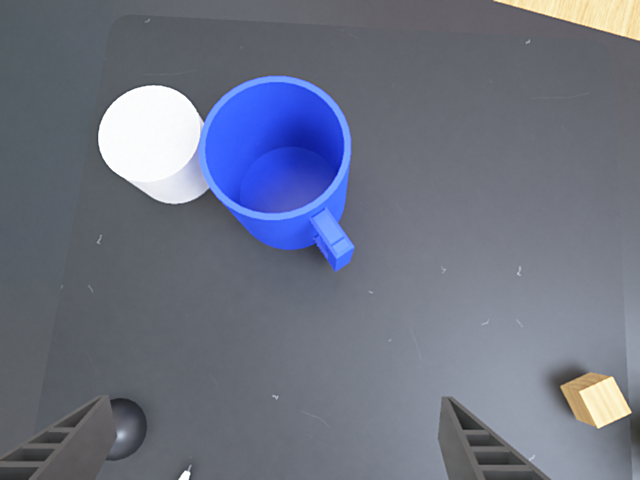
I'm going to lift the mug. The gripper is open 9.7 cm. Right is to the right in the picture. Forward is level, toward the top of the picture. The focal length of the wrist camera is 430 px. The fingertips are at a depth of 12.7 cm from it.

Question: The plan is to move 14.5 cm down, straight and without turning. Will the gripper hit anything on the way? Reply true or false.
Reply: false
